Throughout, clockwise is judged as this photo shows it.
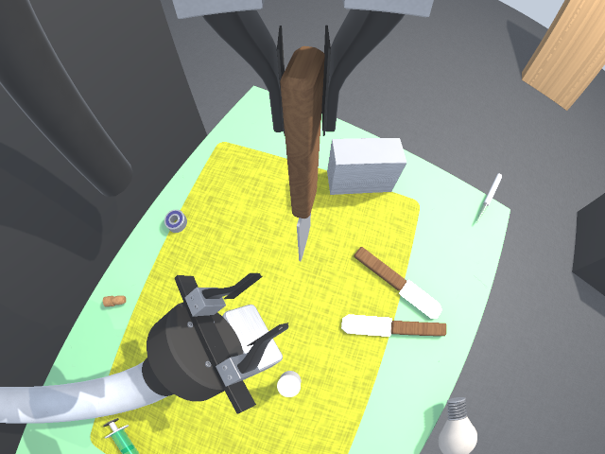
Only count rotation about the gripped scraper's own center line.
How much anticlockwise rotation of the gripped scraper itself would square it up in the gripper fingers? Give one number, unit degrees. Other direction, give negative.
+15
